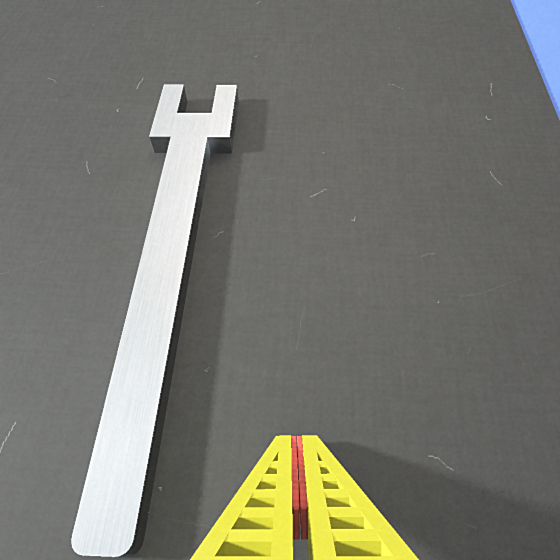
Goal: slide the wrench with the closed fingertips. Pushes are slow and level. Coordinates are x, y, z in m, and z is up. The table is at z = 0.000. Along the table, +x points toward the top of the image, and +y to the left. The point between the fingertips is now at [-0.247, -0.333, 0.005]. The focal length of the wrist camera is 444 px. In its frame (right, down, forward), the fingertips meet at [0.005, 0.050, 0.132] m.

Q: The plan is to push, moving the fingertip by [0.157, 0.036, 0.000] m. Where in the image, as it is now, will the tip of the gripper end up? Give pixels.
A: [216, 109]

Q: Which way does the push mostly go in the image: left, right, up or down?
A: up

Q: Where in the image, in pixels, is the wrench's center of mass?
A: [172, 235]

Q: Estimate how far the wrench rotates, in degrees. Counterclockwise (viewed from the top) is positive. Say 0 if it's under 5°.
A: 6

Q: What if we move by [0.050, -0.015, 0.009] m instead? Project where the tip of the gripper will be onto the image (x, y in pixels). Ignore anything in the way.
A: [337, 286]
